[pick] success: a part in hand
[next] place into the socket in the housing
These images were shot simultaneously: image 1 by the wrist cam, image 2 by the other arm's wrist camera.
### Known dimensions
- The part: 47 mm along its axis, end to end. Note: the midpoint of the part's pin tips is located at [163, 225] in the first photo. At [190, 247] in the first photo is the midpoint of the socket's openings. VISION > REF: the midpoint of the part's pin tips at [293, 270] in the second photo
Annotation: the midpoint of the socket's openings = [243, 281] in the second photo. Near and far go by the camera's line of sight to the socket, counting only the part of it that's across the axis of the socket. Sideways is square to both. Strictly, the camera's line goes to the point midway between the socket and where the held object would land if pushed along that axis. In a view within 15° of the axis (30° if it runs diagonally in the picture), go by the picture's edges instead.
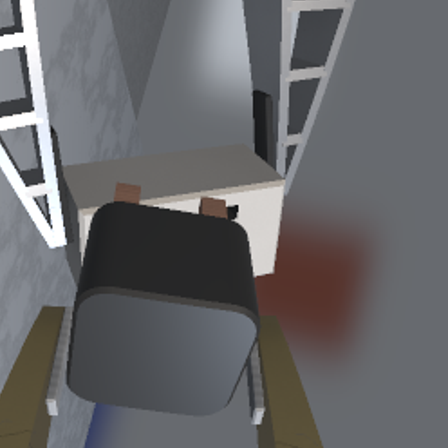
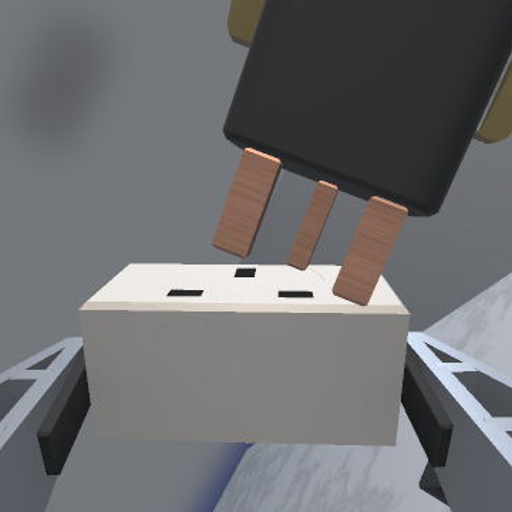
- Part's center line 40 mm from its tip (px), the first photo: [158, 336]
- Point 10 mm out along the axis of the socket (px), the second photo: [242, 234]
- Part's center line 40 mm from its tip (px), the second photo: [379, 51]
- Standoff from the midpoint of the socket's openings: 5.6 mm
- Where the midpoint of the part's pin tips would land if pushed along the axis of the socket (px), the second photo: [292, 298]
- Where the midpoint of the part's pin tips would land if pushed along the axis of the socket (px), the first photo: [157, 216]
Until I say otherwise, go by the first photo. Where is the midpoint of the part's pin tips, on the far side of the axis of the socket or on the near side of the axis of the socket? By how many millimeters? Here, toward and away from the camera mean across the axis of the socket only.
Near side, 15.8 mm
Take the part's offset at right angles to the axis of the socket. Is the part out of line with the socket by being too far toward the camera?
Yes
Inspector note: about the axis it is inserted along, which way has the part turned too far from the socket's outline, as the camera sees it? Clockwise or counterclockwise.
clockwise
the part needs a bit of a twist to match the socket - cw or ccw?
ccw
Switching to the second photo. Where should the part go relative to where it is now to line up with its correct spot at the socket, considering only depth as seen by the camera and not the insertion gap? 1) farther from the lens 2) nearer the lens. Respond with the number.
1
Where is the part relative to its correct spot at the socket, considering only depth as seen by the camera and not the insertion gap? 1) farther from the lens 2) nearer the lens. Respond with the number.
2
